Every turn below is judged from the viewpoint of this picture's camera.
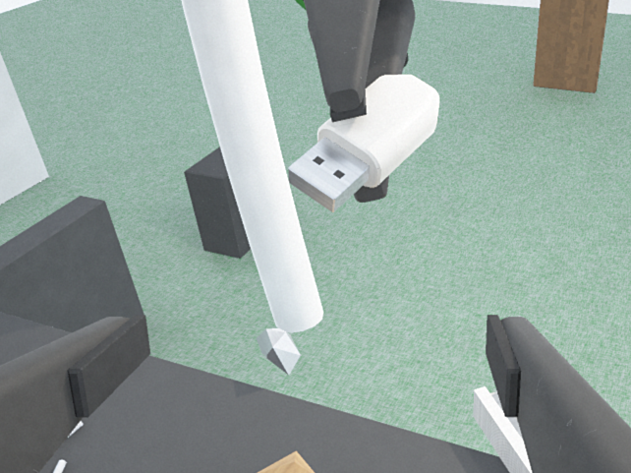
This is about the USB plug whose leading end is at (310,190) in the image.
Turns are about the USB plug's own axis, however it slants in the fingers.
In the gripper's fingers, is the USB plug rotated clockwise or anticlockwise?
Clockwise
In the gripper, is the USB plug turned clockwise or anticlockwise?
Clockwise
